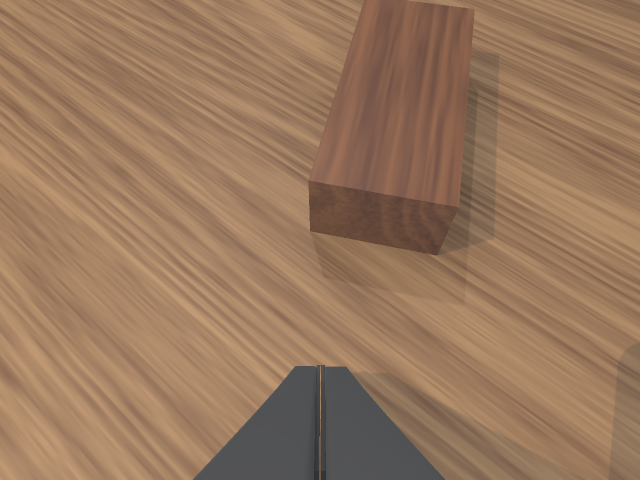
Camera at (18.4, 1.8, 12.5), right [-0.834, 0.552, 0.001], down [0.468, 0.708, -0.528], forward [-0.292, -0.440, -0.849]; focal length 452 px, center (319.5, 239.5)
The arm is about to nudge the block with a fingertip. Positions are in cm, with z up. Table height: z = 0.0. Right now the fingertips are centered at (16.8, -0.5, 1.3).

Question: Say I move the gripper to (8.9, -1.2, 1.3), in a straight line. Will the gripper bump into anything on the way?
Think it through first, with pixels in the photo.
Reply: Path of the gripper's tip: (320, 383) to (526, 216)
Height above the table: 1.3 cm to 1.3 cm
Nothing is in the way.
Answer: No.

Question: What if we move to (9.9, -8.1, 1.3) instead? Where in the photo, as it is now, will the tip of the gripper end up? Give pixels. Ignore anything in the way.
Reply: (365, 98)

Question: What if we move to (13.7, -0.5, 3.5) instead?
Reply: (435, 281)
